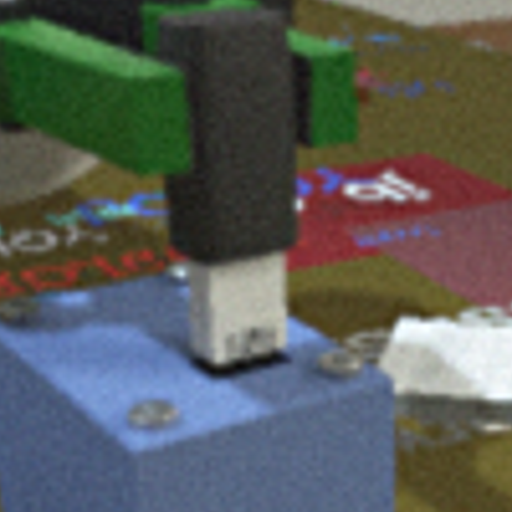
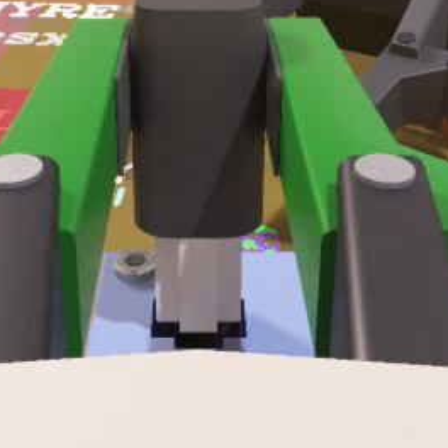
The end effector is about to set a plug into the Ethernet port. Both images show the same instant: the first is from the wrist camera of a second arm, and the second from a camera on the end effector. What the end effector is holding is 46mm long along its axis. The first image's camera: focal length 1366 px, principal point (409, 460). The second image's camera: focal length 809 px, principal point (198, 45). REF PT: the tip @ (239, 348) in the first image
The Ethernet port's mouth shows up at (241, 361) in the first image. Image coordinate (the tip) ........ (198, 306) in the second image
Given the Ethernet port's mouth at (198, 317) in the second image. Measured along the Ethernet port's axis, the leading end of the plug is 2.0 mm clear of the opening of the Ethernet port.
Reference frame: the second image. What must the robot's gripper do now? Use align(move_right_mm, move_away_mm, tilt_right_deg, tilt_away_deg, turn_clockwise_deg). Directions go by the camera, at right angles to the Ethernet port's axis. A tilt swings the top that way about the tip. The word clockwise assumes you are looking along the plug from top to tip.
align(0.0, 0.2, 0, 0, 0)
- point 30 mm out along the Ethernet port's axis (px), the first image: (229, 154)
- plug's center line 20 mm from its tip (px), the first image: (232, 212)
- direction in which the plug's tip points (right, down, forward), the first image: [-0.01, 0.89, 0.46]
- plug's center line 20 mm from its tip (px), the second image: (198, 182)
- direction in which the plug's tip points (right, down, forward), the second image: [0.00, 0.94, 0.34]
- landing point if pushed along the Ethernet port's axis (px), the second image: (198, 318)
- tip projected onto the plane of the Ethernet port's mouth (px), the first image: (240, 361)
